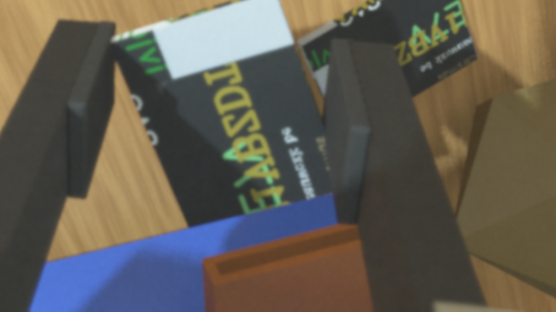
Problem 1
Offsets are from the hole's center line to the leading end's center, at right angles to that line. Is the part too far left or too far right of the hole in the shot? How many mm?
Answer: Left, 4 mm

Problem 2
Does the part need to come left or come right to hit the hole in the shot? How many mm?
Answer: Right, 4 mm

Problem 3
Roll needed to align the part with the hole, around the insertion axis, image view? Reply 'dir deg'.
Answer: ccw 22

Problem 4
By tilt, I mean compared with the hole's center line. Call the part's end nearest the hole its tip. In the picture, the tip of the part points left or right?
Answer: right

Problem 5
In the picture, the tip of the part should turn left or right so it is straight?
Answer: left

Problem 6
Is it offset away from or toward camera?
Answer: Toward

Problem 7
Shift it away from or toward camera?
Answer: Away
